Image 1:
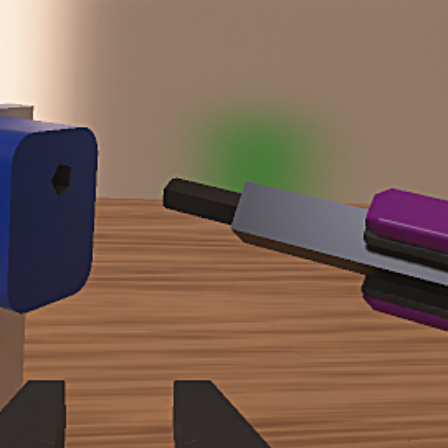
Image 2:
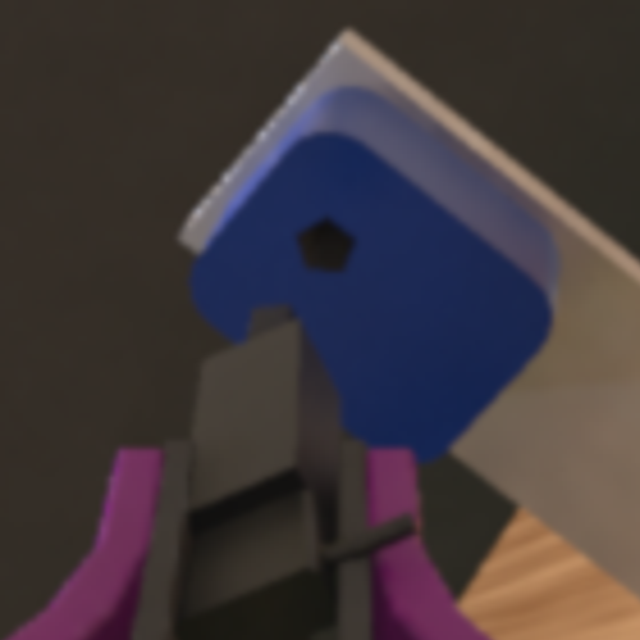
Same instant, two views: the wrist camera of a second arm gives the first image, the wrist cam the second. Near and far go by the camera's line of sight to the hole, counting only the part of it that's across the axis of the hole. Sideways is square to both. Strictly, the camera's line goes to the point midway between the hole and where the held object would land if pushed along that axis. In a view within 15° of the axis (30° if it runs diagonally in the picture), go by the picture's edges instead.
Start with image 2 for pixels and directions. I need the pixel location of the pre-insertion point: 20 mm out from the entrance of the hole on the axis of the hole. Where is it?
[295, 317]
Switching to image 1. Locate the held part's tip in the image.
[168, 193]
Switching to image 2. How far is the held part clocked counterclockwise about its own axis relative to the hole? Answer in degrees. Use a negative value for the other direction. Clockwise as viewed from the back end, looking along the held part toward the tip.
-26
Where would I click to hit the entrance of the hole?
[325, 246]
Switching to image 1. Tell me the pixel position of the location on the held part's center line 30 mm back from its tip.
[351, 239]
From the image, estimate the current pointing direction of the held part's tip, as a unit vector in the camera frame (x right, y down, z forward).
[-0.88, -0.22, 0.43]
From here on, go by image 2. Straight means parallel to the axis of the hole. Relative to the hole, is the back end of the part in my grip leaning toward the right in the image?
Yes
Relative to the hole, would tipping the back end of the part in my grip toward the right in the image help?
No
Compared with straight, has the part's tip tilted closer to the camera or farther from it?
Farther from the camera.
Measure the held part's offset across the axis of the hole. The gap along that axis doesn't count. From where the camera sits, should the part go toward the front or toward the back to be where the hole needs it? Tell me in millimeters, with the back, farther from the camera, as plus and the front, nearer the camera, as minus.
-0.7 mm
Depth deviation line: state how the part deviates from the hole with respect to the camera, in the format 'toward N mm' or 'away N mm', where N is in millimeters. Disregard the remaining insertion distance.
away 0.7 mm
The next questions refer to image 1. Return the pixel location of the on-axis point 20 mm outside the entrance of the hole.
[158, 196]
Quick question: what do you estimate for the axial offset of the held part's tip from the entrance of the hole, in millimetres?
22.4 mm
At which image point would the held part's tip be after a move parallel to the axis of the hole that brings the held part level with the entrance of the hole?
[59, 173]
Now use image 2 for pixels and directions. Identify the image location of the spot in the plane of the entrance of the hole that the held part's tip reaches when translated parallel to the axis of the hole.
[310, 246]
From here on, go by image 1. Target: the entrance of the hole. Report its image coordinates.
[62, 179]
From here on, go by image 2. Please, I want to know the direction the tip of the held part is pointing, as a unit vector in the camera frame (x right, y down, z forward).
[0.00, -0.30, 0.95]
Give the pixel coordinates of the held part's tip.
[274, 326]
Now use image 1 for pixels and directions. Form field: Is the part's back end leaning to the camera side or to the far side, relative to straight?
The back end leans 7° to the far side.
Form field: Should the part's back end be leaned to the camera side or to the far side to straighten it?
The back end should be leaned 7° to the camera side.
